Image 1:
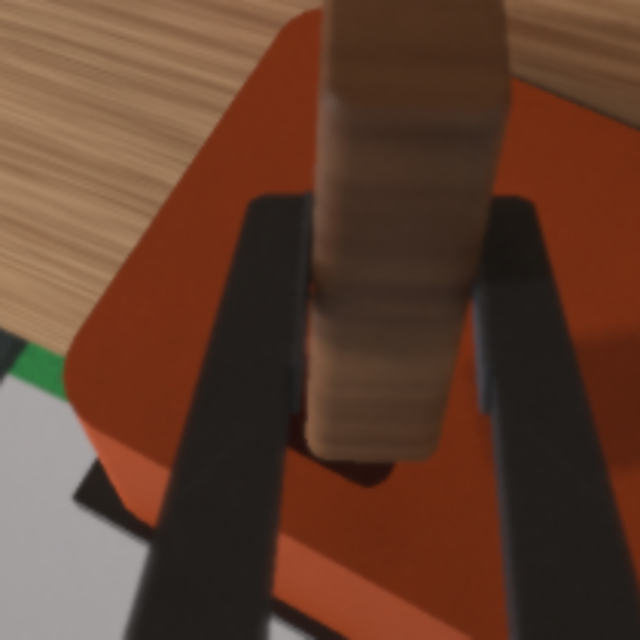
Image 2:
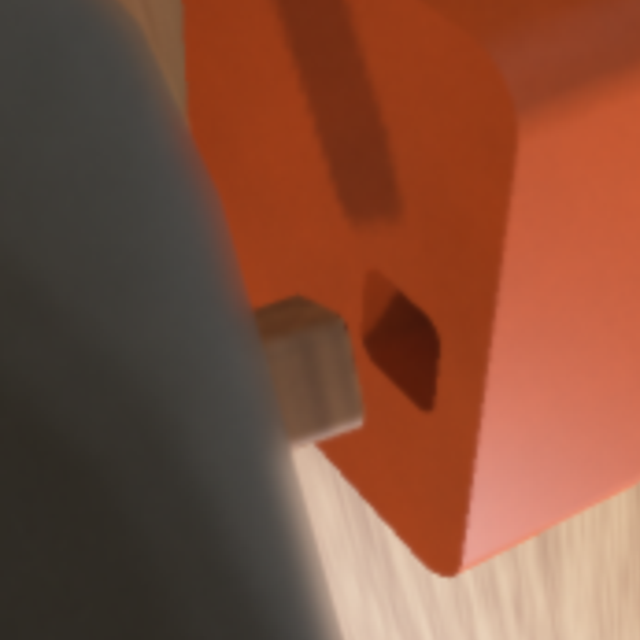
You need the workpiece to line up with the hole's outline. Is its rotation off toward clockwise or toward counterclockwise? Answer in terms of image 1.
It's off toward counterclockwise.
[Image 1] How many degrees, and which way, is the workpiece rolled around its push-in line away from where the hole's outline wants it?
26° counterclockwise.
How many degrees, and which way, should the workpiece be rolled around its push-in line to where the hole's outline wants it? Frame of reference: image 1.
26° clockwise.
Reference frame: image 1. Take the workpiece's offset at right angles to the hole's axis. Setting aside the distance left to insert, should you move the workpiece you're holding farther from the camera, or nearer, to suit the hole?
Farther
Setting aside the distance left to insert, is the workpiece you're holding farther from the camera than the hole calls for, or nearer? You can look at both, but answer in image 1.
Nearer
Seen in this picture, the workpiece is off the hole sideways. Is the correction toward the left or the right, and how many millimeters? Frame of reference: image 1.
Toward the left, 2.3 mm
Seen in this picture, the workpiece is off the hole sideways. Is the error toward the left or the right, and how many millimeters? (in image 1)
Toward the right, 2.3 mm
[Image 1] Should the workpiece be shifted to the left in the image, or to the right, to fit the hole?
It should be shifted to the left.
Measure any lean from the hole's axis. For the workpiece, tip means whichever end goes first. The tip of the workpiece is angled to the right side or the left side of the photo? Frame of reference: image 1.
It is angled to the left side.
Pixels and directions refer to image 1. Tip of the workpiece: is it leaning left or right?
Left.
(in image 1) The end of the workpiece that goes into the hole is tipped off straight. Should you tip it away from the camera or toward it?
away
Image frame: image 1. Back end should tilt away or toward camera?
toward
